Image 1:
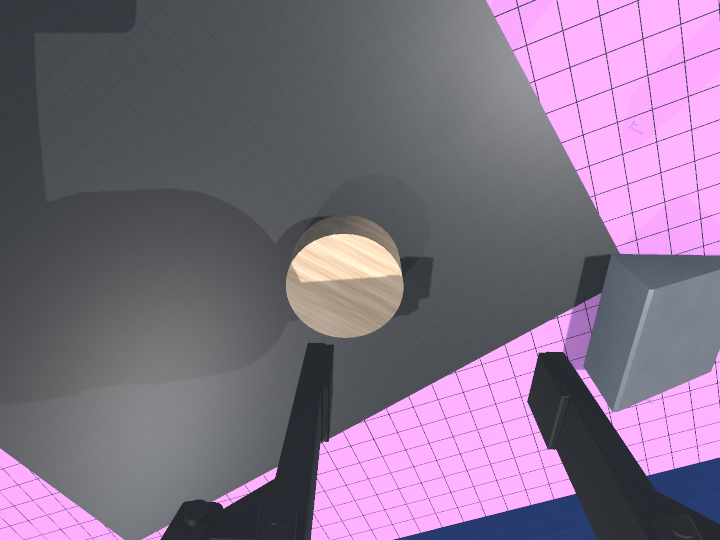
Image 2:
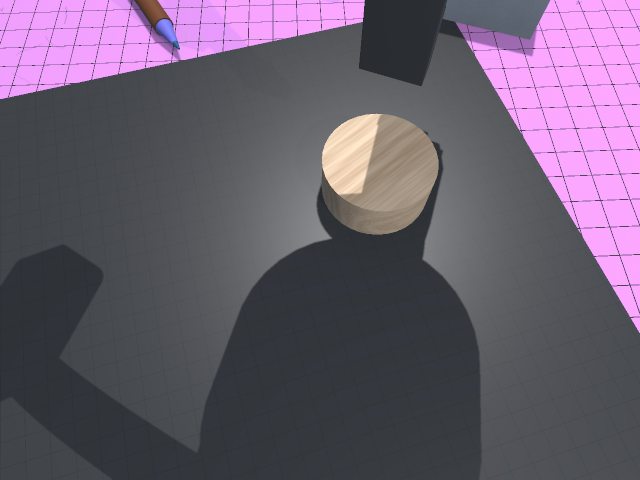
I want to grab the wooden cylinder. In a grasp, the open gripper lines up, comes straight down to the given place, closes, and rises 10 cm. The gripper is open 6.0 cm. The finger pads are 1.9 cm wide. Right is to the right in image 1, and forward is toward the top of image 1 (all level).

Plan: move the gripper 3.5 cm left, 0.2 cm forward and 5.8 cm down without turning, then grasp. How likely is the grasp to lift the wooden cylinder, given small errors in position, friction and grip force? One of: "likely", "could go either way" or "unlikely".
could go either way

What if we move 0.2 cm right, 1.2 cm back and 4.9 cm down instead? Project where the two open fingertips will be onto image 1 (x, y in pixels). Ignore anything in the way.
(345, 318) and (496, 324)

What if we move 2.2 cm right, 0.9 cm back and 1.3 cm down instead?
(403, 368) and (583, 375)

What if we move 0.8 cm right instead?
(359, 369) and (558, 377)

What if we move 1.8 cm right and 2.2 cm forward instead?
(395, 307) and (608, 315)
